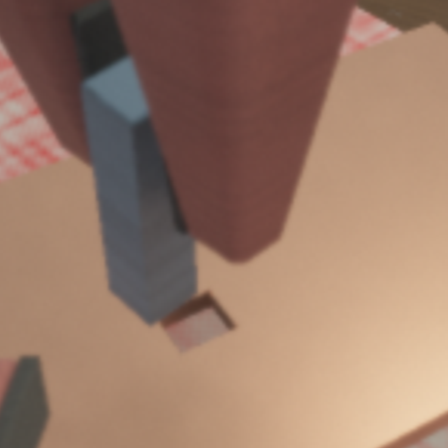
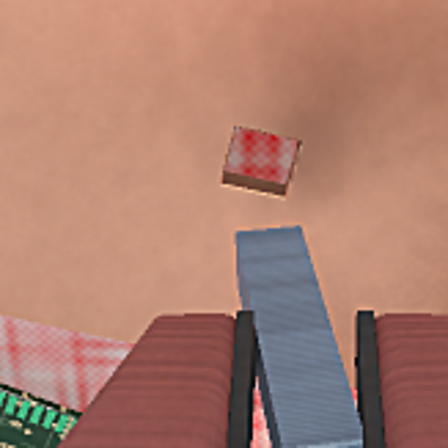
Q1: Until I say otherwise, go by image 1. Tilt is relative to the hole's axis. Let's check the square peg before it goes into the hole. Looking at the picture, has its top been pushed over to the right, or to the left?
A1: Right
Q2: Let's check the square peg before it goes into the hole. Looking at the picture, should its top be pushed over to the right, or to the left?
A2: Left
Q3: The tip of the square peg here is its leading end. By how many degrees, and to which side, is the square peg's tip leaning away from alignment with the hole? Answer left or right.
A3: 4 degrees, left
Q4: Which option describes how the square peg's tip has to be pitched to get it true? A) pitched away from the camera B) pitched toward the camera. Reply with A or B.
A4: B
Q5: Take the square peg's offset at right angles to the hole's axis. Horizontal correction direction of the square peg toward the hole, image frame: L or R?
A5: R
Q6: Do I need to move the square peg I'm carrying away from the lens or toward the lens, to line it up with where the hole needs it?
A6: I need to move it away from the lens.
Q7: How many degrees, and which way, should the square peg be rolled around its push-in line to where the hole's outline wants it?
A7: 14° clockwise.
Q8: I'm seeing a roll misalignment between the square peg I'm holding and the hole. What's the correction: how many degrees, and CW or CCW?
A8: 14° CW
